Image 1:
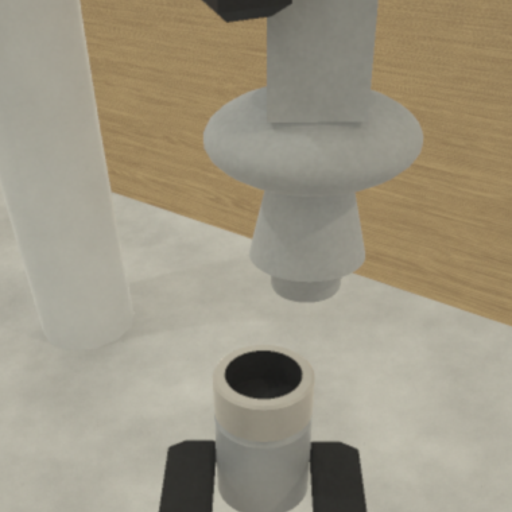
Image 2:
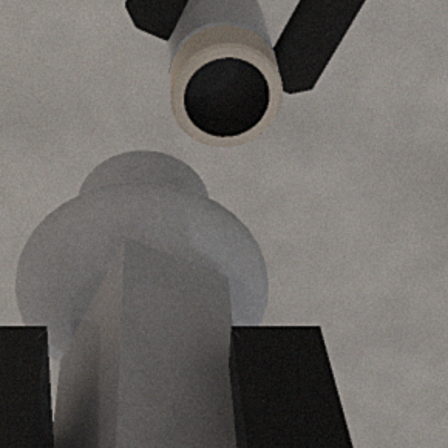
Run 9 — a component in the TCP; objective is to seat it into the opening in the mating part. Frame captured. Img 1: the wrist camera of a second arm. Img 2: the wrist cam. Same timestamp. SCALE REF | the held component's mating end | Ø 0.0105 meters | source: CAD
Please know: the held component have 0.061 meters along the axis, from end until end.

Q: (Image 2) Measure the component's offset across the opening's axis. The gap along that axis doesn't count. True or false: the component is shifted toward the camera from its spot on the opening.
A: False
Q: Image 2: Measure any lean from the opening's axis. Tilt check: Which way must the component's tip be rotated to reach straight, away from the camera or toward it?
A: The tip must be rotated 2° away from the camera.
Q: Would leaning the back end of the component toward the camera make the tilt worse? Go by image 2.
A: No
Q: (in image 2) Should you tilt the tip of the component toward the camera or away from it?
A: away
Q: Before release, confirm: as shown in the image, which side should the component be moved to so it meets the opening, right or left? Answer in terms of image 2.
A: Right
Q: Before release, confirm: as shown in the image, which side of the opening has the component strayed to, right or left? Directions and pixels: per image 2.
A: Left
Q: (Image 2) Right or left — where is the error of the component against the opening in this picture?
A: Left
